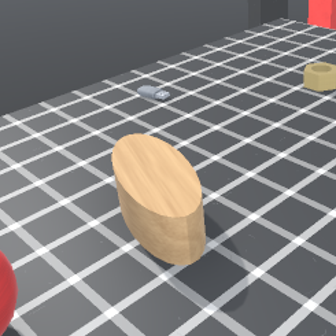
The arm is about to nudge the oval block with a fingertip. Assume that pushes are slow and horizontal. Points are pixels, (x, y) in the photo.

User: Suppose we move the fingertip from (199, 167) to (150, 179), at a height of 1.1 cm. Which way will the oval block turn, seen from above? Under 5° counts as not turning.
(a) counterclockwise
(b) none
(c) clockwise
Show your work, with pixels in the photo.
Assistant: In the photo, it goes mostly left.
The center of mass is at (157, 192). Projected to the push's height, it's at (158, 203).
The push's line passes above the center of mass.
Pushing left, above the center of mass, turns it counterclockwise.
Answer: a
